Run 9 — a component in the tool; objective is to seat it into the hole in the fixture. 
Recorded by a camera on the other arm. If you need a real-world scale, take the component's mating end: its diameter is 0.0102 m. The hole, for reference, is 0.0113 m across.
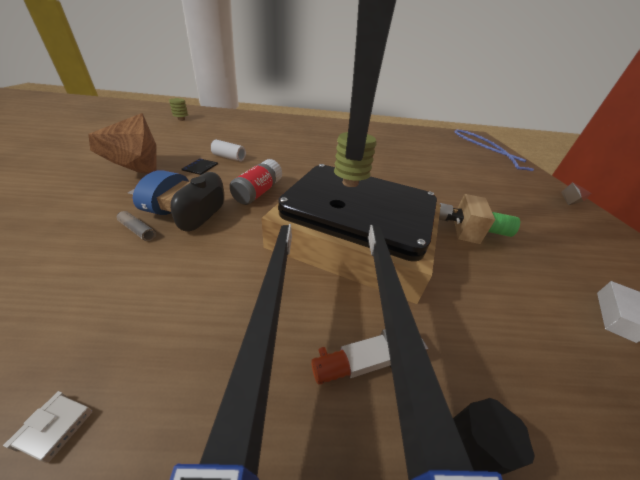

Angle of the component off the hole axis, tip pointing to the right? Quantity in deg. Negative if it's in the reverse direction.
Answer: +1.1

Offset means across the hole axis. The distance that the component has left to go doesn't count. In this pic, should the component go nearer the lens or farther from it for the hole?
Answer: Farther

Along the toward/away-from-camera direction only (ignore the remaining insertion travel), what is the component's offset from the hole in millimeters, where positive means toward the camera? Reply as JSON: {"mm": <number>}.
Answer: {"mm": 5}
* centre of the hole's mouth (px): [337, 203]
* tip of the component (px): [350, 183]
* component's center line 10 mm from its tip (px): [352, 168]
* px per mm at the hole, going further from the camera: 0.7
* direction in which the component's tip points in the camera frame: [-0.07, 0.79, 0.61]

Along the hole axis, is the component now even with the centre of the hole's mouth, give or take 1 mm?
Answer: no
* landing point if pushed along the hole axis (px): [346, 208]
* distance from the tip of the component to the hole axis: 8 mm
